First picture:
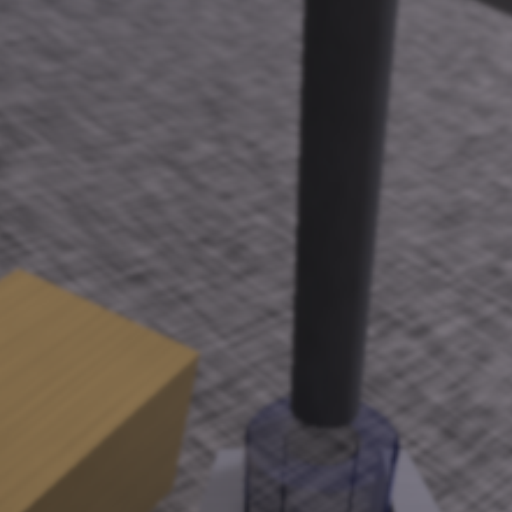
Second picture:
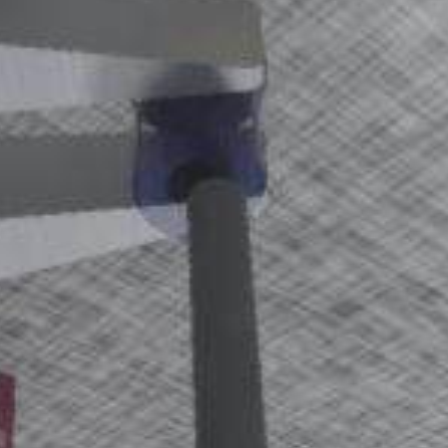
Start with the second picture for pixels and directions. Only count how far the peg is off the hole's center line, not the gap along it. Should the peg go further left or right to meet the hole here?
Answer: left
